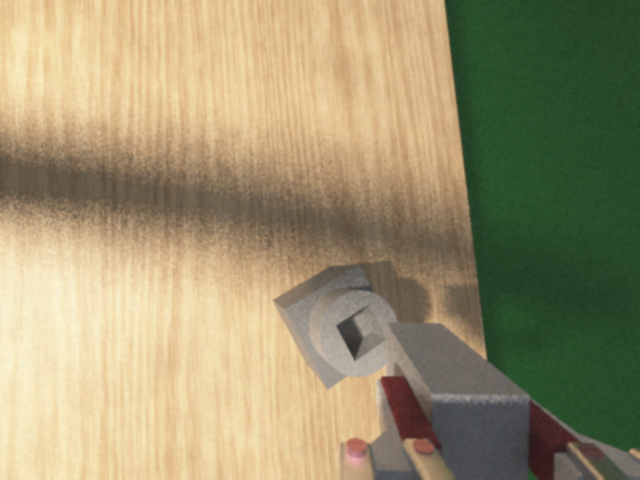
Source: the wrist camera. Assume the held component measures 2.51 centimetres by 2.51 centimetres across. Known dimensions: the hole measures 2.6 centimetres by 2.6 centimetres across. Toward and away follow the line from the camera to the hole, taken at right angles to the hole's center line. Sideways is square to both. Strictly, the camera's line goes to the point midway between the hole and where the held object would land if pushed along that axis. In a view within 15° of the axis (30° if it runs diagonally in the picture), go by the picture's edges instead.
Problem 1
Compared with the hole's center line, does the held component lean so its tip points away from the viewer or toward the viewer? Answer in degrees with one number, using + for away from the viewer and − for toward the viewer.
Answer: 13
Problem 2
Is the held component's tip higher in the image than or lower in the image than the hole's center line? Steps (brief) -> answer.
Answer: Tip at (413, 349), hole at (361, 332)
Gap along the axis ≈ 57.6 mm
Pushed straight in, it lands at (363, 327)
Its miss has a component of 4.9 px toward the top of the picture
Scale that way ≈ 1.59 px/mm
Offset = 4.9 / 1.59 = 3.1 mm
Final answer: Higher
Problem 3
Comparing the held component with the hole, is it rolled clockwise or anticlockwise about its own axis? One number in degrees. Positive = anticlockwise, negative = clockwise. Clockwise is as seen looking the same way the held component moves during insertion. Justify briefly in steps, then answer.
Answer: Across its tip, its midline runs from (386, 349) to (440, 349)
Matched to the hole, that would run from (389, 361) to (437, 337)
So it's rolled about 28° clockwise
Final answer: -28
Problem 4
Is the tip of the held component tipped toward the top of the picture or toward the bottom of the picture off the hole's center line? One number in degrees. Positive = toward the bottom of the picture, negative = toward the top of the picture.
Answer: -14
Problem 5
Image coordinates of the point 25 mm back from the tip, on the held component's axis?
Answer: (431, 374)
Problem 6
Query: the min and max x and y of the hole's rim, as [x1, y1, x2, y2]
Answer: [335, 304, 386, 361]
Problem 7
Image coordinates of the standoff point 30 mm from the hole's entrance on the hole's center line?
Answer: (383, 342)
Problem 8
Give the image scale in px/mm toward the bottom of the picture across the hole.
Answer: 1.6
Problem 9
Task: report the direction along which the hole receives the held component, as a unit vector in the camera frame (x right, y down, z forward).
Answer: [-0.26, 0.10, 0.96]
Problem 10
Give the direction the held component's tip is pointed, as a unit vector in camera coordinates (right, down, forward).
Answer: [0.03, -0.03, 1.00]
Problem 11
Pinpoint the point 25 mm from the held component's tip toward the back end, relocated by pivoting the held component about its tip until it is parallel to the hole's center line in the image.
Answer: (449, 365)
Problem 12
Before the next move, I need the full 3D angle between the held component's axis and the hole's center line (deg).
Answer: 19
